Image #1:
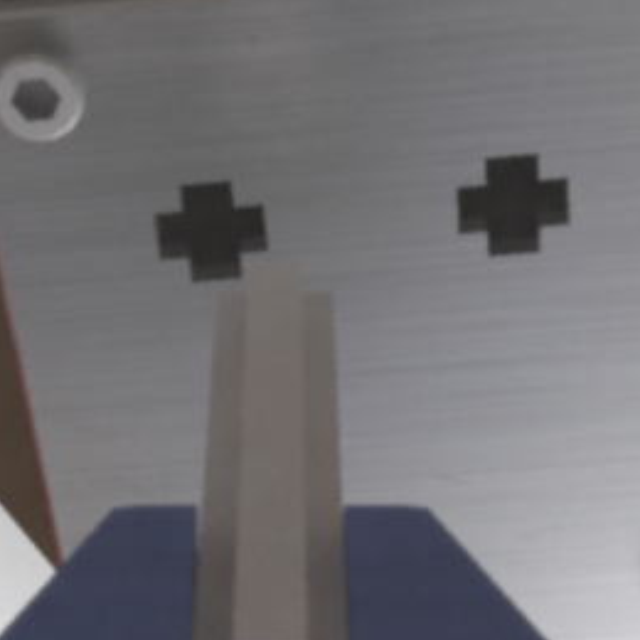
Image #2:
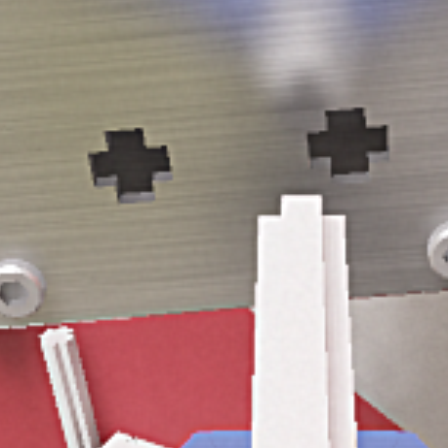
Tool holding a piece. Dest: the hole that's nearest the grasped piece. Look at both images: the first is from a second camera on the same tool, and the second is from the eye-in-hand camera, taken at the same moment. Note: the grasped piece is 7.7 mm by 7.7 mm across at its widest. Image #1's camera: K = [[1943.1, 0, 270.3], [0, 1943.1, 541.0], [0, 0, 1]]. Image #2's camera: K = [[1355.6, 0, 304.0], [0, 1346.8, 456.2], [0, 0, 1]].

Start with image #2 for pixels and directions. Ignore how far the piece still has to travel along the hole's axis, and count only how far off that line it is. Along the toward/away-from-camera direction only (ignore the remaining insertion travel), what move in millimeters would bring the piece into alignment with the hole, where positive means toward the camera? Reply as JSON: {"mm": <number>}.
{"mm": 1.6}
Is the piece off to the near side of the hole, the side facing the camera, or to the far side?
far
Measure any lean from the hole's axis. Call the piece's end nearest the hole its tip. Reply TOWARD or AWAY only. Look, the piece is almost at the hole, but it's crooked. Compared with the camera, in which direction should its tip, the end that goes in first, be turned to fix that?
AWAY
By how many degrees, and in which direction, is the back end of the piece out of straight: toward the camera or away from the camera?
4.1°, away from the camera
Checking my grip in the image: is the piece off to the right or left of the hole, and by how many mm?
Left, 4.7 mm
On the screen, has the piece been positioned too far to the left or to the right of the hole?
It has been positioned too far to the left.
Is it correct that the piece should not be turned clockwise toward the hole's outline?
Yes
